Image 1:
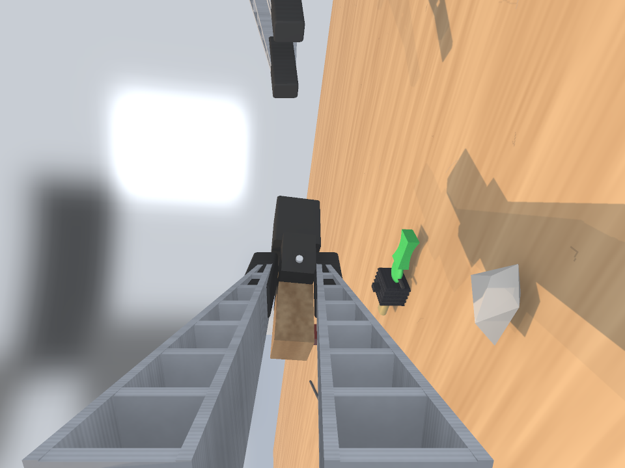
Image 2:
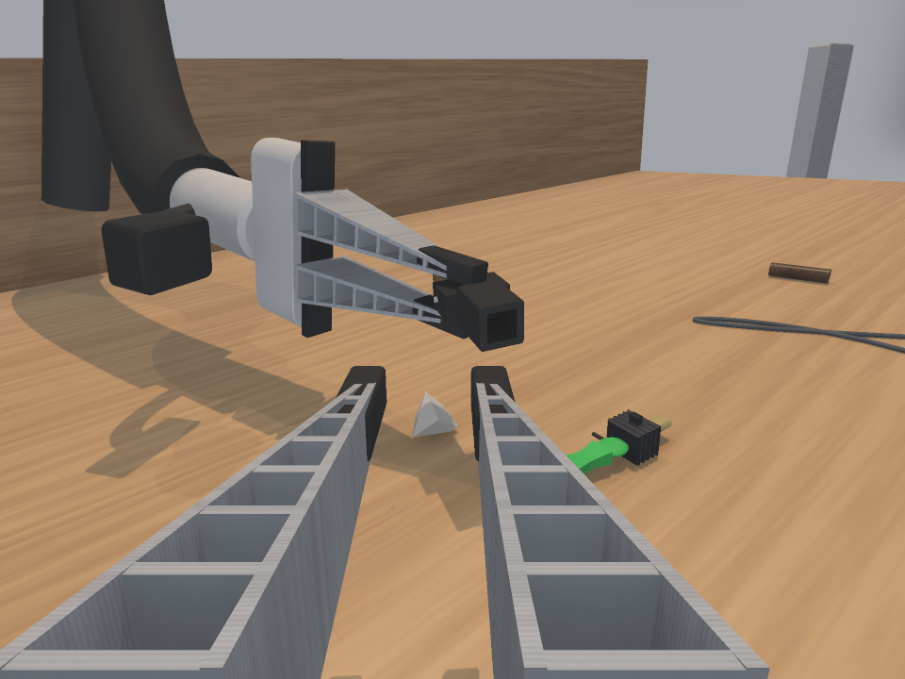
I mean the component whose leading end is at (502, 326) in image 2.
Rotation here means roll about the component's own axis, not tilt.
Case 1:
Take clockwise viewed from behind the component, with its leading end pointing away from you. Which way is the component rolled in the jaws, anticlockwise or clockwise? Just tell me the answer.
Clockwise

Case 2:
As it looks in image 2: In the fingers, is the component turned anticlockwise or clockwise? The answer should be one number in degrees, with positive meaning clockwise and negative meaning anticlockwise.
-10

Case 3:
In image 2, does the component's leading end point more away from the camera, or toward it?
Toward
